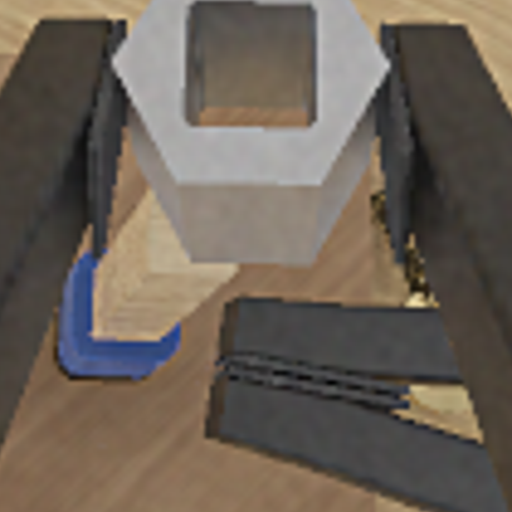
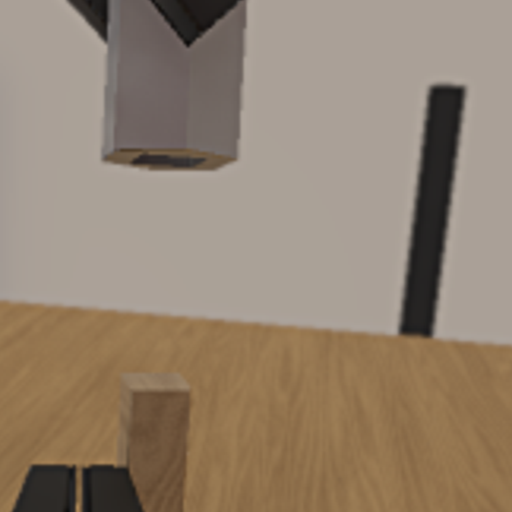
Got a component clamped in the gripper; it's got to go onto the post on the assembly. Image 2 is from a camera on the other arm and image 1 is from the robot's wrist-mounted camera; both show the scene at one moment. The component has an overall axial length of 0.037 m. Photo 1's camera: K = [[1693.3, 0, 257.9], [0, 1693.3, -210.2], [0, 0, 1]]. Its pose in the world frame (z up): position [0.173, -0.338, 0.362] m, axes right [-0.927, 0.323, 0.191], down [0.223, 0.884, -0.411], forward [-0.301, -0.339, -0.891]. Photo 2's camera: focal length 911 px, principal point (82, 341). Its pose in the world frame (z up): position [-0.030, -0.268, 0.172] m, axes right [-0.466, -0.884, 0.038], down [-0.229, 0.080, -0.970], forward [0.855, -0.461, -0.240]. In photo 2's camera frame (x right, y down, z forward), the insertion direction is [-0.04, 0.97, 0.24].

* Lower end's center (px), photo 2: (167, 161)
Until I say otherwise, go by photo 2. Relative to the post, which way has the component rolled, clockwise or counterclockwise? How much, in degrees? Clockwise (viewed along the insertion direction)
0°
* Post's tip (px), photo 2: (155, 380)
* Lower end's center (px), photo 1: (252, 161)
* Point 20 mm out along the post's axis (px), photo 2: (161, 285)
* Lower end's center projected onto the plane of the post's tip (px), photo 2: (154, 380)
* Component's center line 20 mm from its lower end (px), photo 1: (251, 113)
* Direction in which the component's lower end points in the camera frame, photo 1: [0.00, 0.46, 0.89]
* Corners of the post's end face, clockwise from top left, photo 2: (120, 372), (178, 372), (192, 389), (130, 389)
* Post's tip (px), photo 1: (193, 228)
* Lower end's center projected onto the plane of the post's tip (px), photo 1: (193, 229)
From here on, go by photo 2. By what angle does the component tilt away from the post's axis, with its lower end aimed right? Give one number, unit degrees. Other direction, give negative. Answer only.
0
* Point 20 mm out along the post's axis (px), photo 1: (217, 200)
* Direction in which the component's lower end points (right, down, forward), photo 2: [-0.05, 1.00, 0.04]
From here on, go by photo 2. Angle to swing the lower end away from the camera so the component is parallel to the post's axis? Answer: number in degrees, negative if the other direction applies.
11
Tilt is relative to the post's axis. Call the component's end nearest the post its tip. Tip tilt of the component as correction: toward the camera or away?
As correction, the tip should be tilted 11° away from the camera.
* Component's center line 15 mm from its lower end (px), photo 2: (171, 83)
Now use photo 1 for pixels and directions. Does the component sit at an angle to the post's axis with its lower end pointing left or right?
Right
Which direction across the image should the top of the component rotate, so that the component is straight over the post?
Right
